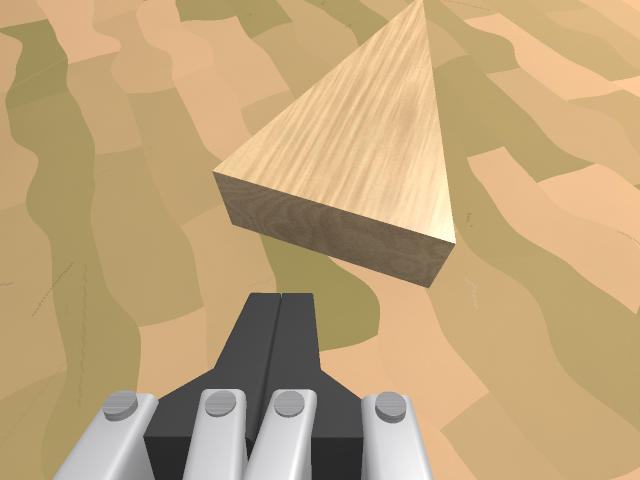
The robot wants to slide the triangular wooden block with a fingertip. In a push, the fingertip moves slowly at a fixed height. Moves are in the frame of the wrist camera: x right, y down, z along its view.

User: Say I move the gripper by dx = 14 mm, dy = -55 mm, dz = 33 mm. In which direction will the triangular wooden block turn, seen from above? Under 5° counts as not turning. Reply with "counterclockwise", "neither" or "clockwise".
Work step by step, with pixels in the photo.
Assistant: The push goes from [282, 325] to [333, 143].
In the photo, it goes mostly up.
The center of mass is at [364, 144].
The push's line passes left of the center of mass.
Pushing up, left of the center of mass, turns it clockwise.
Answer: clockwise
